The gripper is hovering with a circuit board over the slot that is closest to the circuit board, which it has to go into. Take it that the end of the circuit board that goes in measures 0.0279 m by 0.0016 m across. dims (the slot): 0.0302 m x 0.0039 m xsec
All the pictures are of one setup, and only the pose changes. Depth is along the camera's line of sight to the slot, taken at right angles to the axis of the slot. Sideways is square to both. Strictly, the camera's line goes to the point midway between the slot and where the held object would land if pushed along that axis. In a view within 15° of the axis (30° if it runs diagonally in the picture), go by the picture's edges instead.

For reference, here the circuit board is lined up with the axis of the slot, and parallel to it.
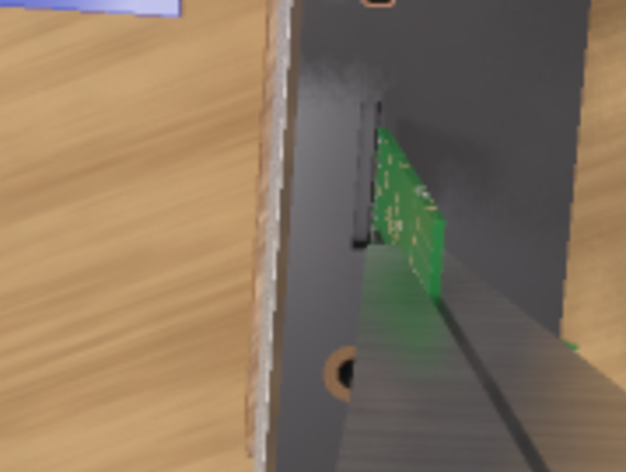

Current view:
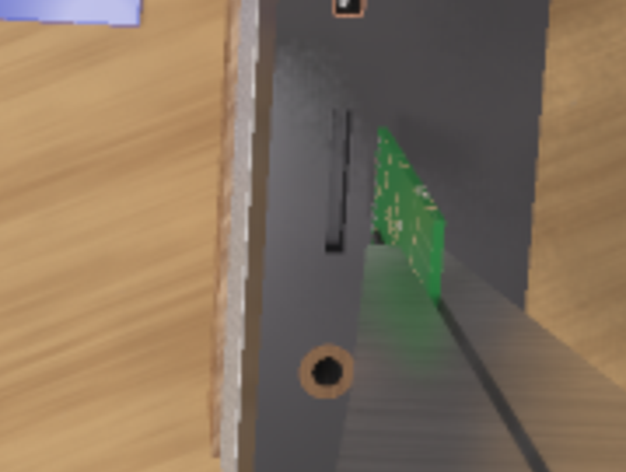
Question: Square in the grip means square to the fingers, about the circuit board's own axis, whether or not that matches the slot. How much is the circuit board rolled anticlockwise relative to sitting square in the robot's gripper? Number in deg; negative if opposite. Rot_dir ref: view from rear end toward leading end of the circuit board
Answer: 0
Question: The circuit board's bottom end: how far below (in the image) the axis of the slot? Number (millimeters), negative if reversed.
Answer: -3
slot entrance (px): (338, 181)
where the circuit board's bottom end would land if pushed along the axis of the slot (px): (353, 166)
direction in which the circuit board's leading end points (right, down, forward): [-0.02, -0.12, 0.99]

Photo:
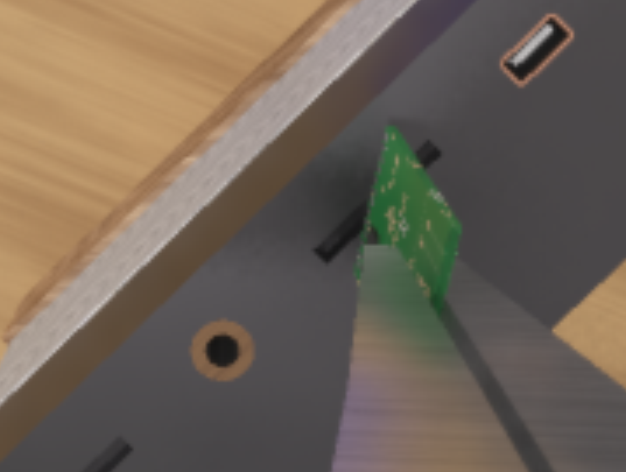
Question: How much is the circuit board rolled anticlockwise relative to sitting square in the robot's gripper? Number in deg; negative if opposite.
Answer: -8
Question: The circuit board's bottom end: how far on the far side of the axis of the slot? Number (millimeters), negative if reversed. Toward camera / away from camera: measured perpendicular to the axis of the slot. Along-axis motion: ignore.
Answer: -3
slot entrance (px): (377, 202)
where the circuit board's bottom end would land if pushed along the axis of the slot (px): (370, 190)
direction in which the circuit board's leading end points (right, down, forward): [-0.03, -0.14, 0.99]

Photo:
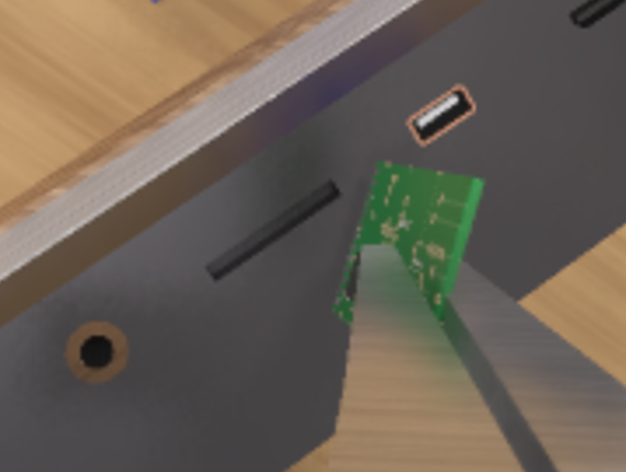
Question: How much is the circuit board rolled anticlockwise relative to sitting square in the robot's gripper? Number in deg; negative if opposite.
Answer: -15
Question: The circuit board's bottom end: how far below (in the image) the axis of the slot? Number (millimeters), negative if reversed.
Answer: -2
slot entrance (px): (273, 230)
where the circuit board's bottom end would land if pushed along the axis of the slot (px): (333, 217)
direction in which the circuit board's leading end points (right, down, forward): [-0.12, 0.08, 0.99]

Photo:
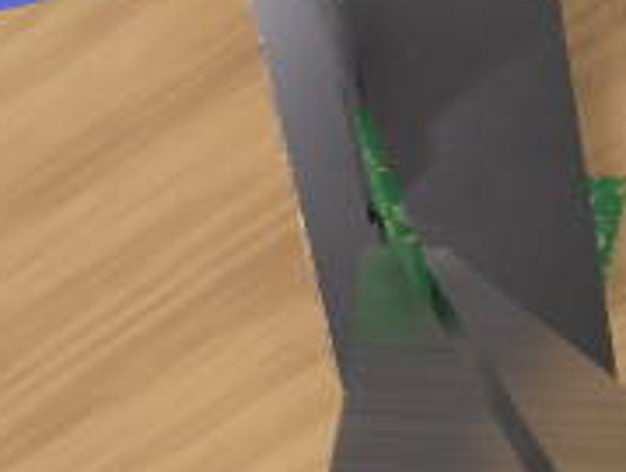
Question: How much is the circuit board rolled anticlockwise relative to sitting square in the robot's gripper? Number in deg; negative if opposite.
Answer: +16
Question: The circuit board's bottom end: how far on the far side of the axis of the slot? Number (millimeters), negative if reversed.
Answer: 0
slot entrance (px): (364, 151)
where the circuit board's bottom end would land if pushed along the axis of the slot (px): (363, 150)
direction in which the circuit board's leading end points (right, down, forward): [-0.04, -0.27, 0.96]

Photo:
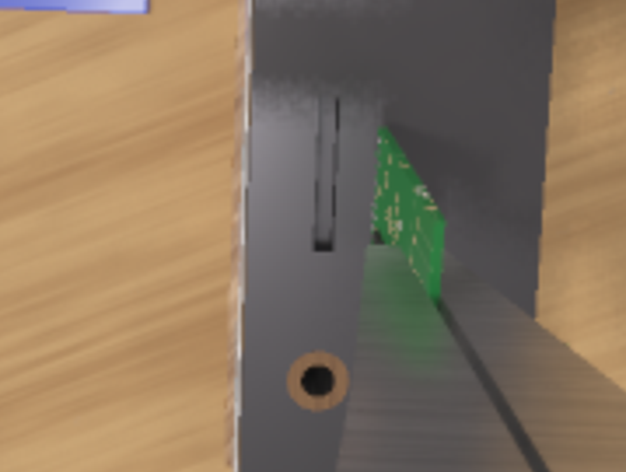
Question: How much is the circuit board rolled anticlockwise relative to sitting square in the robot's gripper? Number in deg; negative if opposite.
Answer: 0
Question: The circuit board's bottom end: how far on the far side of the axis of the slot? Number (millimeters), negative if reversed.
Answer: +6
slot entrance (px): (326, 174)
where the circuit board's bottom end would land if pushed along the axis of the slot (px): (371, 189)
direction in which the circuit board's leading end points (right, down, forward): [-0.02, -0.12, 0.99]

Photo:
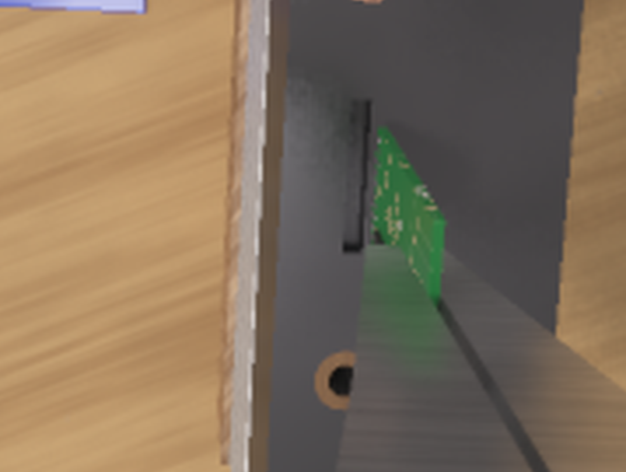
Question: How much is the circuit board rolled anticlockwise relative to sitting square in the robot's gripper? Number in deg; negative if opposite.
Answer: 0
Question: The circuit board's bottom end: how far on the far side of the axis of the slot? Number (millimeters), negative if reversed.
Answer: +3
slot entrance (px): (356, 177)
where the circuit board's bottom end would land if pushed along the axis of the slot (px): (367, 186)
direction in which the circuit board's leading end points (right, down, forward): [-0.02, -0.12, 0.99]

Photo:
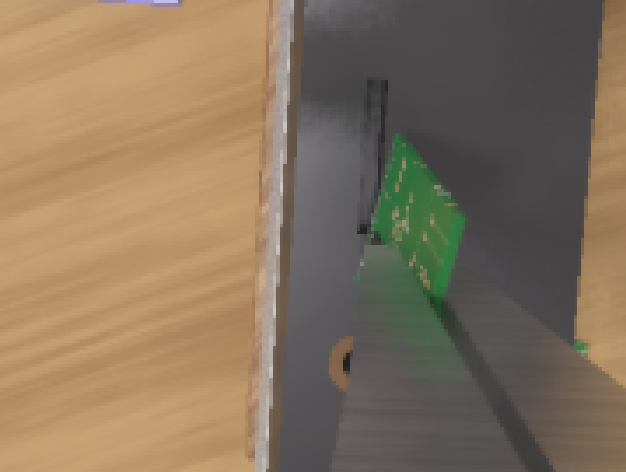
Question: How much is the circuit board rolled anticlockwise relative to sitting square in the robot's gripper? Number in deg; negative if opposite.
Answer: -11
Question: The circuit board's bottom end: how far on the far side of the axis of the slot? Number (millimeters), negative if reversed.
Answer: +6
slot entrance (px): (372, 157)
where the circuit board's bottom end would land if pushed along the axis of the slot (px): (372, 193)
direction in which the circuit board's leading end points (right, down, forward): [-0.01, -0.09, 1.00]
